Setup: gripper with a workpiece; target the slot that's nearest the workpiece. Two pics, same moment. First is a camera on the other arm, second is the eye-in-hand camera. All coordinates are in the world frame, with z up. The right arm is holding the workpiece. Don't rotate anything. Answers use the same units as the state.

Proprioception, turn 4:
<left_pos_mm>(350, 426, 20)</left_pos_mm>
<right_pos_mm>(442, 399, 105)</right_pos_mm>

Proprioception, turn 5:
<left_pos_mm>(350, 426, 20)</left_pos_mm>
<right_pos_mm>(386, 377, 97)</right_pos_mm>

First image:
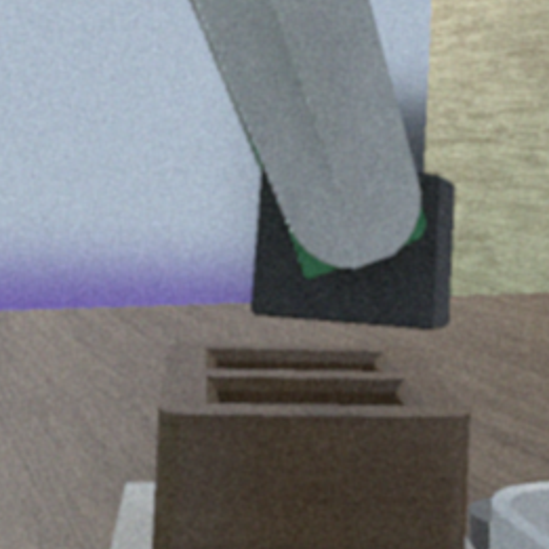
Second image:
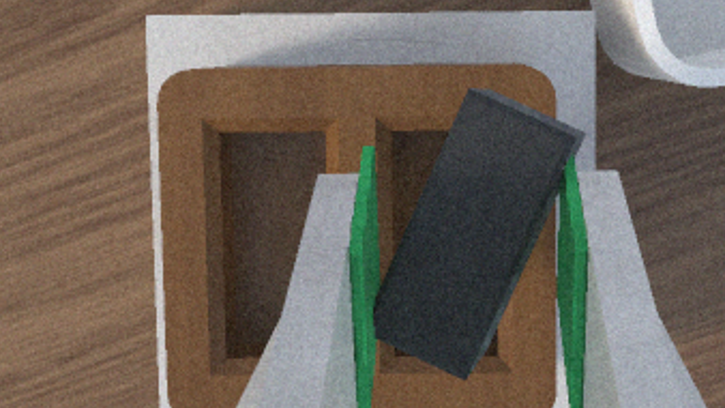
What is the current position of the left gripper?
(350, 426, 20)
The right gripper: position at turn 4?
(442, 399, 105)
